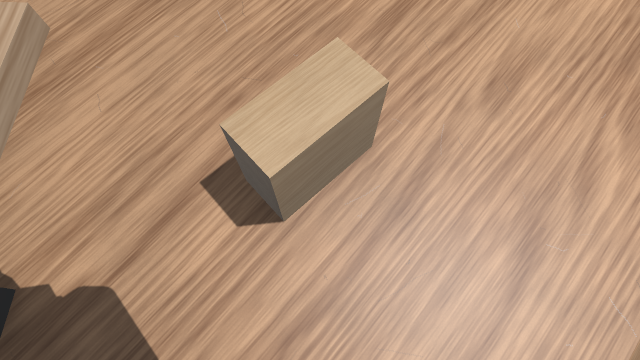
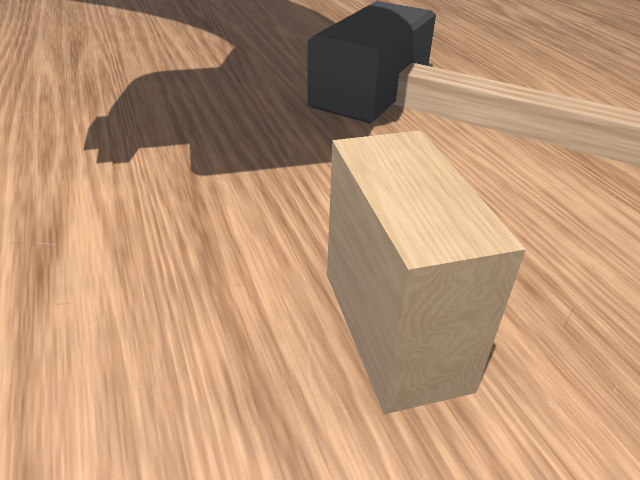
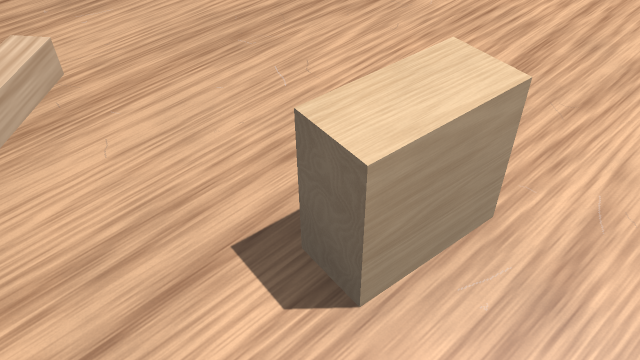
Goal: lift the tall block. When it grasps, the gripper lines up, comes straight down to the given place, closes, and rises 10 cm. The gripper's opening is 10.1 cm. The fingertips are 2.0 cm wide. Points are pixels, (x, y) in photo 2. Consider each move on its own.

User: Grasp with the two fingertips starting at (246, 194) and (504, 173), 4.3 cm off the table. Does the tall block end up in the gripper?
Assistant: Yes.

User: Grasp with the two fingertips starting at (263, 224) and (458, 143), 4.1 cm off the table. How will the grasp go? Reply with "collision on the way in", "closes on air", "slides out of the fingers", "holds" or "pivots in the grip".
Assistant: slides out of the fingers

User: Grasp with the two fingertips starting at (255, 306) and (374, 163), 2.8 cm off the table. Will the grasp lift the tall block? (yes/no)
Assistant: no

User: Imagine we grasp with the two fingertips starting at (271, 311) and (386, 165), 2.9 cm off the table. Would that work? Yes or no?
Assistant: No

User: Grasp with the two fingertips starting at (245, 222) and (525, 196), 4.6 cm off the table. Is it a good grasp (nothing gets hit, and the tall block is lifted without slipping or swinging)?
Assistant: Yes.

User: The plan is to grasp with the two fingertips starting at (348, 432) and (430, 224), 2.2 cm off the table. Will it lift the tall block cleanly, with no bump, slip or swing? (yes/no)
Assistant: yes

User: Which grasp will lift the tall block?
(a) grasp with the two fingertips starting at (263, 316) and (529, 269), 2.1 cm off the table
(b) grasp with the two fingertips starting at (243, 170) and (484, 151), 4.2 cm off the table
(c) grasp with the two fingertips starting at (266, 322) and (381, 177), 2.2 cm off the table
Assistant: (a)

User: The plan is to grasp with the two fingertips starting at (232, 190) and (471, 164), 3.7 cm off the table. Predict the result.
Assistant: The fingers miss it, and close on air.

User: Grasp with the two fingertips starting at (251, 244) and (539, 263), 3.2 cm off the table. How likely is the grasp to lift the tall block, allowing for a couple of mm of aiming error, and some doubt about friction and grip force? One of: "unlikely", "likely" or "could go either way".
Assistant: likely

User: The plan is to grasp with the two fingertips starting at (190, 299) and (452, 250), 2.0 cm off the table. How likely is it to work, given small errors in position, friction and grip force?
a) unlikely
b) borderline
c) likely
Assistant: c
